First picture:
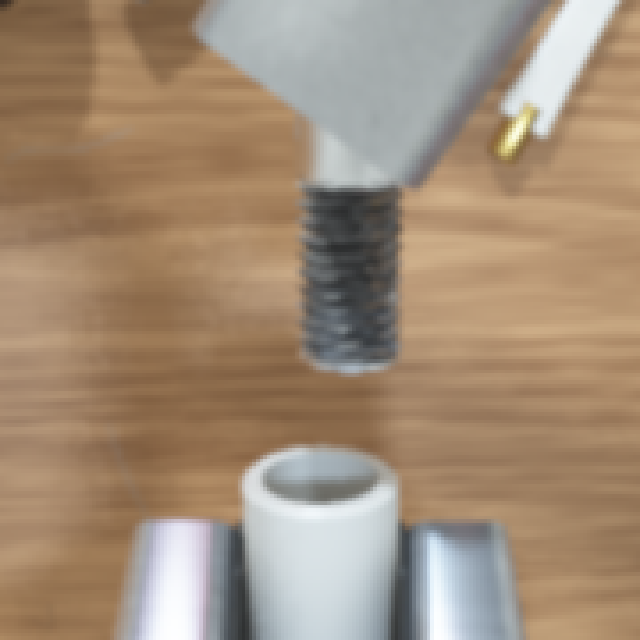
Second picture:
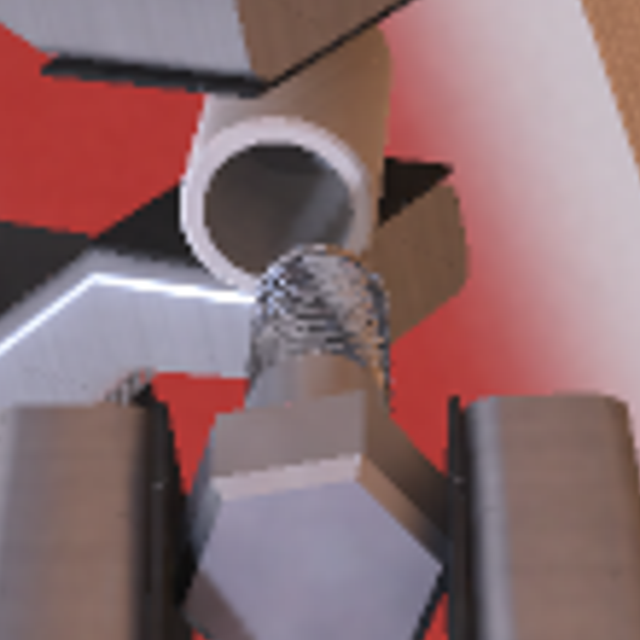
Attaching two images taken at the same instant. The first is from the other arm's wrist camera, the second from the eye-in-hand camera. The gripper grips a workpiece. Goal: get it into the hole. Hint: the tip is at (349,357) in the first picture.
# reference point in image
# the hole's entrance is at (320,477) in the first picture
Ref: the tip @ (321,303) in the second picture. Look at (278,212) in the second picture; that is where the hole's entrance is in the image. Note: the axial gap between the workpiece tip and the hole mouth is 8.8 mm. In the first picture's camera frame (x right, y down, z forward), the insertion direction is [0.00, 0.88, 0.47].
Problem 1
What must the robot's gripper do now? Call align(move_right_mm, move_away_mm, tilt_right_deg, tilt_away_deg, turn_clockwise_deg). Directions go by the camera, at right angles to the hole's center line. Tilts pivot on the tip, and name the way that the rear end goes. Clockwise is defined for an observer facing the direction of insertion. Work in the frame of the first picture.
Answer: align(-2.4, -2.7, -1, -3, 0)
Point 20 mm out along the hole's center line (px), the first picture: (315,224)
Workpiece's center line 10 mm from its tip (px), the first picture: (350,227)
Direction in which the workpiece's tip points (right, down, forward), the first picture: [-0.01, 0.90, 0.43]
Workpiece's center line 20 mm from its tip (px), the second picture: (315,476)
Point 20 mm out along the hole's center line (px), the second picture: (248,364)
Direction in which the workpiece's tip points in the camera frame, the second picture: [-0.02, -0.50, 0.87]
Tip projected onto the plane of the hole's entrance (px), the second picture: (330,239)
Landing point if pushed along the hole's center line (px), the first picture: (350,461)
